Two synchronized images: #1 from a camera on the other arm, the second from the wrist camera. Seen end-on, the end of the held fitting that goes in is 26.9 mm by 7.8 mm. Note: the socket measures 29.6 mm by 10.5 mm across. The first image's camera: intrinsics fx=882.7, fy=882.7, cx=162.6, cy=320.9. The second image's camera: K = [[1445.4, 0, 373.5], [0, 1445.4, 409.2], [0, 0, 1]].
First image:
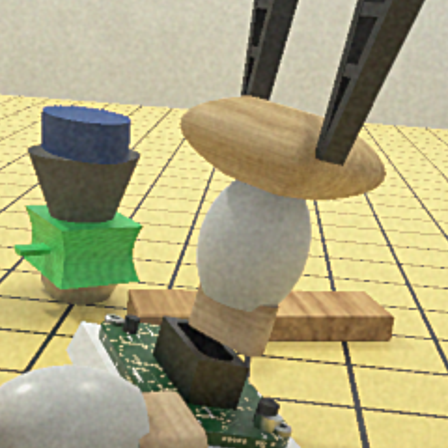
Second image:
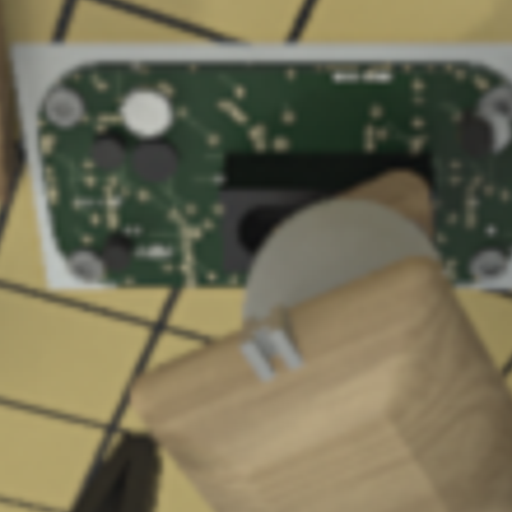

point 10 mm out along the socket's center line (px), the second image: (327, 266)
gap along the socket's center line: 2 mm
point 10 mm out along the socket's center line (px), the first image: (214, 307)
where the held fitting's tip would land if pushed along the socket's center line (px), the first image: (222, 346)
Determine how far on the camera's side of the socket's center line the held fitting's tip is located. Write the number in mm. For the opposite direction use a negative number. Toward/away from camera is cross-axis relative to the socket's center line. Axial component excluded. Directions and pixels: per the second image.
4
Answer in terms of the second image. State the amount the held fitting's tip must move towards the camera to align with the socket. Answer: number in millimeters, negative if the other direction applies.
-4
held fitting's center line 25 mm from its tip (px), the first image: (250, 255)
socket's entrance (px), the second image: (328, 232)
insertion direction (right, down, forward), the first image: [-0.26, 0.92, 0.28]
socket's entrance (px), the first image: (204, 340)
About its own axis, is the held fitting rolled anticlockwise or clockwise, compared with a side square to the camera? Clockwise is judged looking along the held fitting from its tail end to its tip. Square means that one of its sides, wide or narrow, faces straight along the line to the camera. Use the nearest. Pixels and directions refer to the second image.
anticlockwise
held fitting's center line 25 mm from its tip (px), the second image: (349, 305)
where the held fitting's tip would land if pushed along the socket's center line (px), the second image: (348, 208)
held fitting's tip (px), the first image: (224, 339)
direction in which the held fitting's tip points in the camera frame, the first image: [-0.26, 0.92, 0.28]
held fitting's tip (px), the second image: (348, 216)
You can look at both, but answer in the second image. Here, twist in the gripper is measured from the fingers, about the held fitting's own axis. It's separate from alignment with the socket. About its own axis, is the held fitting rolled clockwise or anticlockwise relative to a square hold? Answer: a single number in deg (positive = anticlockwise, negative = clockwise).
27
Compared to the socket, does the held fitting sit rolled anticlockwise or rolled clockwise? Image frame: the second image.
anticlockwise
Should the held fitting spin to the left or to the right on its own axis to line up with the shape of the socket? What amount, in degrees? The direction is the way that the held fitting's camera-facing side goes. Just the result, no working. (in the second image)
right, 27°
